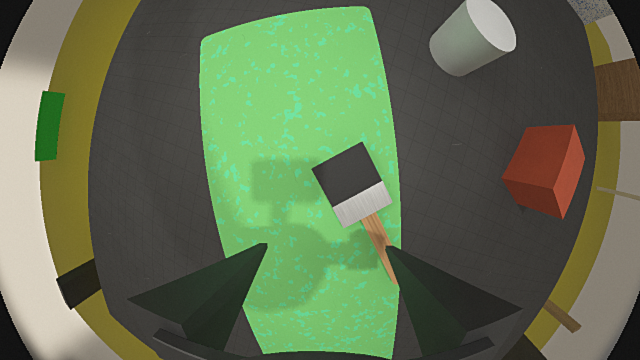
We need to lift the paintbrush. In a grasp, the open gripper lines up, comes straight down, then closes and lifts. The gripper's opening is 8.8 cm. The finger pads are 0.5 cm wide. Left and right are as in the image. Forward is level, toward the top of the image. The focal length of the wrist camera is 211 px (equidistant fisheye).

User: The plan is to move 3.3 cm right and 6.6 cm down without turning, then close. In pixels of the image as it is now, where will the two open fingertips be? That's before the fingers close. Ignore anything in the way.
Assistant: (316, 219) and (399, 219)

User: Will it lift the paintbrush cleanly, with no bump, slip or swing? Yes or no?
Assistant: No

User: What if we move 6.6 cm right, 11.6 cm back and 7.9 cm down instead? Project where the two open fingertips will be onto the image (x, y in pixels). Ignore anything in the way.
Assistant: (342, 299) and (407, 295)

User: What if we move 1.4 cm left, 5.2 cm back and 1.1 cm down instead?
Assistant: (261, 289) and (360, 294)

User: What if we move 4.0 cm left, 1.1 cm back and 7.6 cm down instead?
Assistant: (253, 223) and (331, 227)

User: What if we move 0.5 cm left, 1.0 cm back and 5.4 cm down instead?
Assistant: (277, 231) and (365, 233)
